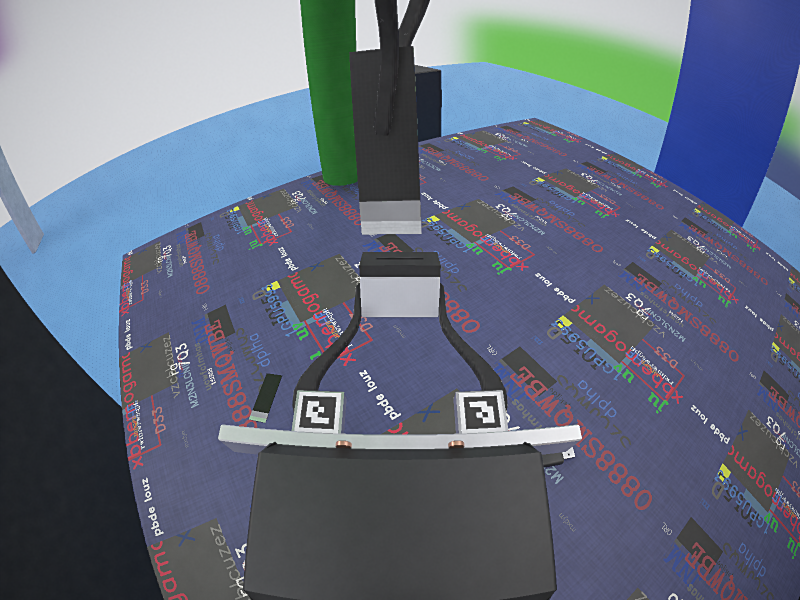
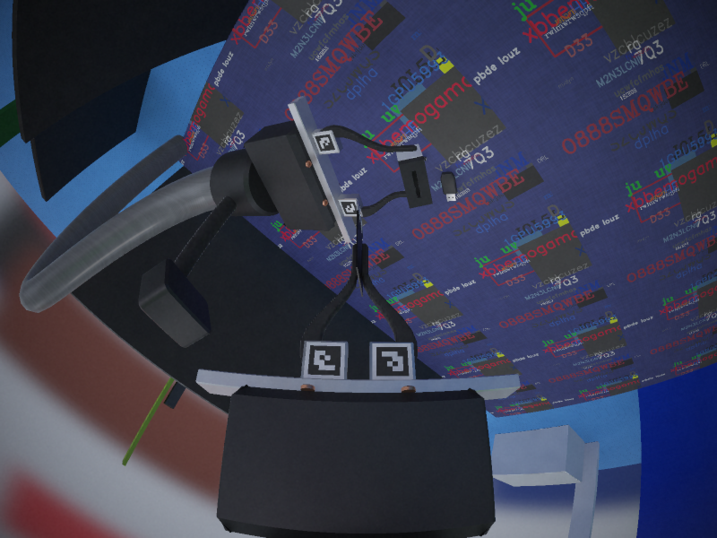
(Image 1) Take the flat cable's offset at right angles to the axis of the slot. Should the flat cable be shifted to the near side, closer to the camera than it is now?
No
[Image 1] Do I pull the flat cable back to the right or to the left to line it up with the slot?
right
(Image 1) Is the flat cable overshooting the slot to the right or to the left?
left
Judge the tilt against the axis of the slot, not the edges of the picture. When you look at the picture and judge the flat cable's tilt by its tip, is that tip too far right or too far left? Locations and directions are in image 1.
The tip is too far right.
